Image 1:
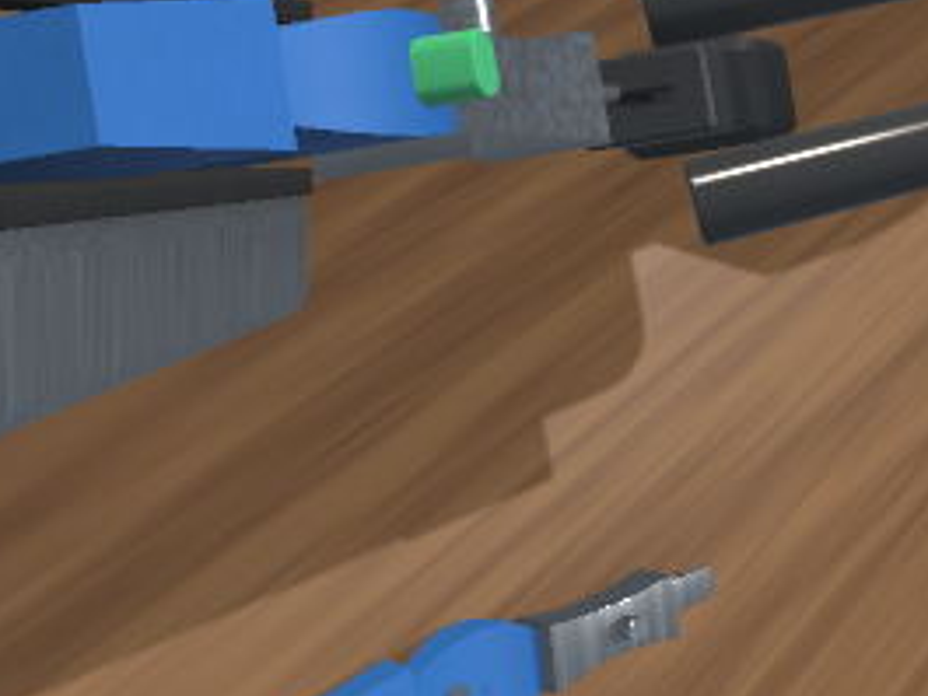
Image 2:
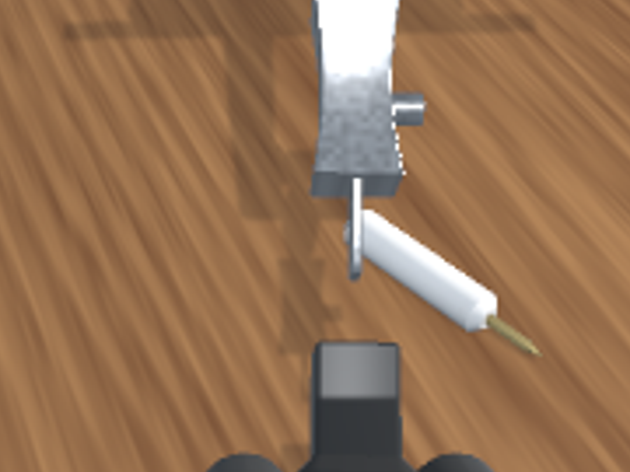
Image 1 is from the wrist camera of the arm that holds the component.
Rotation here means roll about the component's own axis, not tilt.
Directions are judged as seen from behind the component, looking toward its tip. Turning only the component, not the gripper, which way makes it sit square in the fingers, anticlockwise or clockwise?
clockwise

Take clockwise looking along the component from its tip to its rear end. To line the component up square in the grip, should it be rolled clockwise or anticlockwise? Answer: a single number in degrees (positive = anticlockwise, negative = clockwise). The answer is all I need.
9.5

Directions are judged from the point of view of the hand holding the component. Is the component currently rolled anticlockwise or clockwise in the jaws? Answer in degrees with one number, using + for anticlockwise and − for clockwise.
9.5

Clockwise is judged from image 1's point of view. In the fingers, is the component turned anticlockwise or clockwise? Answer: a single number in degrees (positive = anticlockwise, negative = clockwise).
9.5
